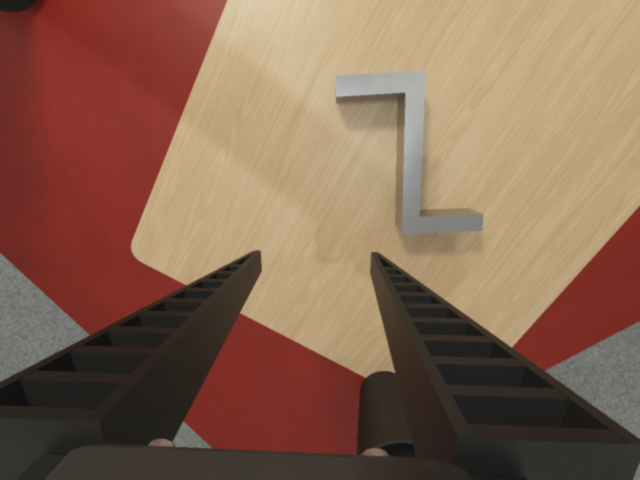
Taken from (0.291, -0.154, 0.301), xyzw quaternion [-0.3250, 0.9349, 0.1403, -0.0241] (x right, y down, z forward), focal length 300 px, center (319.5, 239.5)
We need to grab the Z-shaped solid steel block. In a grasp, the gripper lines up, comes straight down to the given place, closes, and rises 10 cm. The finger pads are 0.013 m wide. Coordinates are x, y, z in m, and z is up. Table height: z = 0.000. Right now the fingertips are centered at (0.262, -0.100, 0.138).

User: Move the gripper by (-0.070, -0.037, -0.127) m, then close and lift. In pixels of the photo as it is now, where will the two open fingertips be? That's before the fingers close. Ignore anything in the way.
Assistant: (370, 231) and (434, 232)

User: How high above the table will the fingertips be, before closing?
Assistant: 0.011 m

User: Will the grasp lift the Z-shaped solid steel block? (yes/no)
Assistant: no
